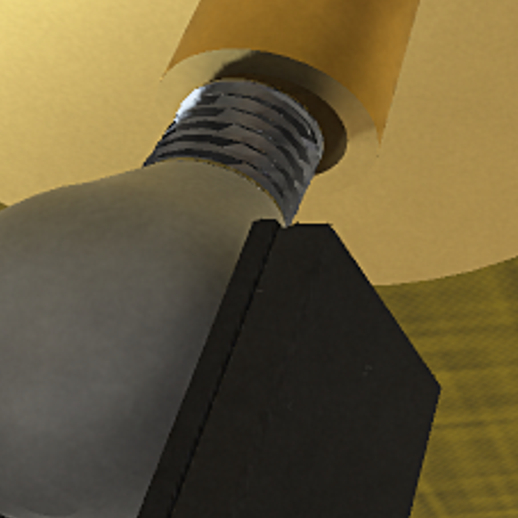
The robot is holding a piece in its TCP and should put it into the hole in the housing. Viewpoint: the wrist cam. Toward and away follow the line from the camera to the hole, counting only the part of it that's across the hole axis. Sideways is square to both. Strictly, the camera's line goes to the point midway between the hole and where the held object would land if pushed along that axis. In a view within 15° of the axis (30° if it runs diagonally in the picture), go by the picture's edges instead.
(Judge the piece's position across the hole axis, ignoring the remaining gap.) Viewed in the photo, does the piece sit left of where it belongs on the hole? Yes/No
Yes

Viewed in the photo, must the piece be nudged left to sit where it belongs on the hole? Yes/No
No

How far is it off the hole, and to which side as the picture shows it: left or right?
1 mm to the left

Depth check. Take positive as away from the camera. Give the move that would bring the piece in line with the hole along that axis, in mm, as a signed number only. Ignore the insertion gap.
+1

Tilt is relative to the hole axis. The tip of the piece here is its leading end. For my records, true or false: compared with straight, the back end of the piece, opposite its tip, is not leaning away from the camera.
True

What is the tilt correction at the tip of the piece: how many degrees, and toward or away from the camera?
4° toward the camera

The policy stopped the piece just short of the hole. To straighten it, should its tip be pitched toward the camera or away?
Its tip should be pitched toward the camera.

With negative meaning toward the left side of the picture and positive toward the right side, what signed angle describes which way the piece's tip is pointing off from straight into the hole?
+5°

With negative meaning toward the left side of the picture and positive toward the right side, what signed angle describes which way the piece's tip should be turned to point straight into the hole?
-5°

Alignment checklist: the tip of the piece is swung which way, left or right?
right
